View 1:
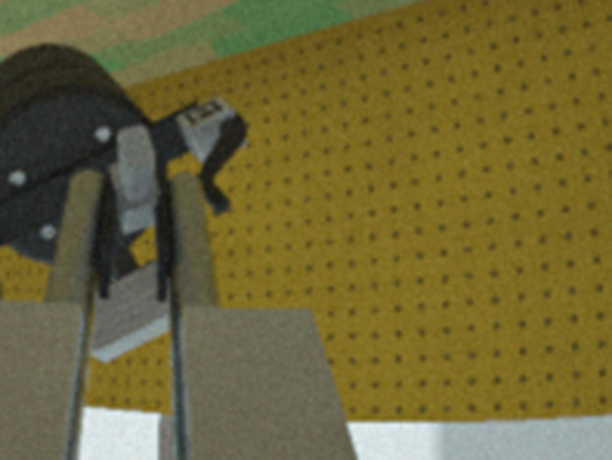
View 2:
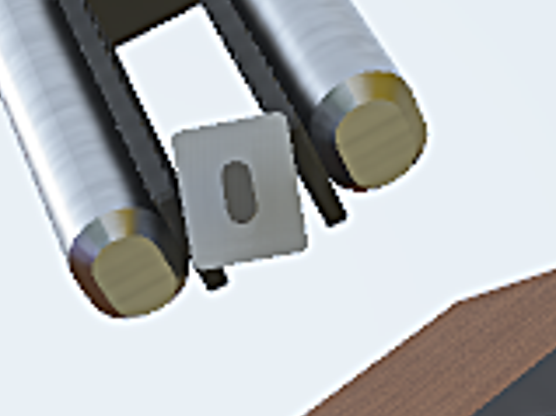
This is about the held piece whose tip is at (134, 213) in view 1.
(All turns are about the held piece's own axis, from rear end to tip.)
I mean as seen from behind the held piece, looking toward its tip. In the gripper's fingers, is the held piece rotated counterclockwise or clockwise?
Counterclockwise

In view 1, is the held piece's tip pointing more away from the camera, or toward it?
Away

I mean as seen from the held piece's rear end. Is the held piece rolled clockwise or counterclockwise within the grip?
Counterclockwise
